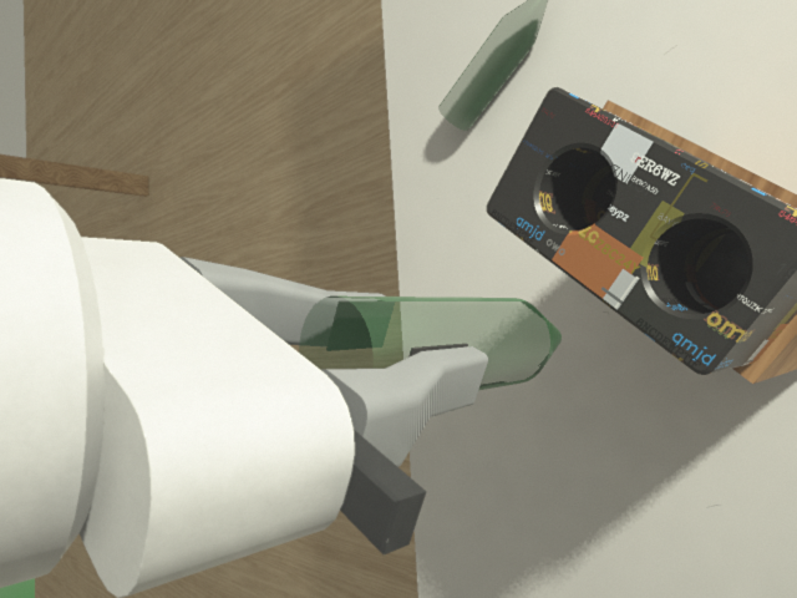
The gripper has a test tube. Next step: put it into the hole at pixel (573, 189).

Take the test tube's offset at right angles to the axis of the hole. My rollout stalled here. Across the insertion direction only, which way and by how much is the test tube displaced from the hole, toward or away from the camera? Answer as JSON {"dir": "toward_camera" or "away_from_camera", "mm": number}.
{"dir": "away_from_camera", "mm": 1}
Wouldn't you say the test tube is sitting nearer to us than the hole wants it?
No
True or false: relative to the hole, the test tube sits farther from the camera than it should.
True
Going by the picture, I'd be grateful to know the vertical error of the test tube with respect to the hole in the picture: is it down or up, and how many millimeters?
Down, 49 mm
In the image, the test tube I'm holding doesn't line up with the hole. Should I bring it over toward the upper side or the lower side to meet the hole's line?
upper
